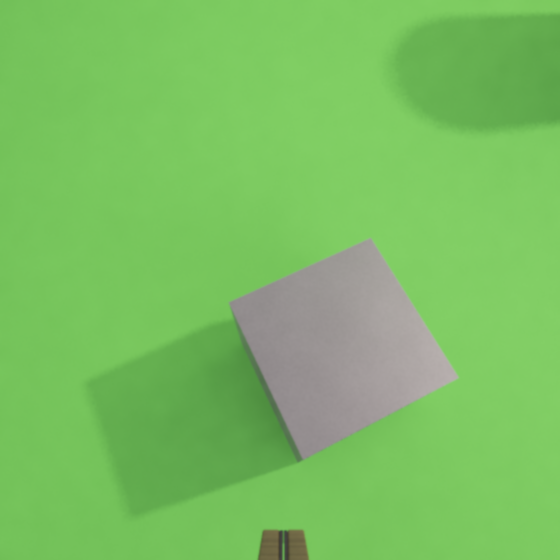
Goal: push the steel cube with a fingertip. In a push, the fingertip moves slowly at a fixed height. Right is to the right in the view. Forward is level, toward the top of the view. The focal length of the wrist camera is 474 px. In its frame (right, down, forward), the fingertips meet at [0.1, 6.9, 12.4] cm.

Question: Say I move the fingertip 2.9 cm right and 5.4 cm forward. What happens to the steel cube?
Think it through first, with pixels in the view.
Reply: The push goes from [283, 545] to [379, 342].
In the view, it goes mostly up.
The center of mass is at [331, 357]. Projected to the push's height, it's at [338, 342].
The push's line passes right of the center of mass.
Pushing up, right of the center of mass, turns it counterclockwise.
Answer: It slides, and turns counterclockwise by about 15° (seen from above).
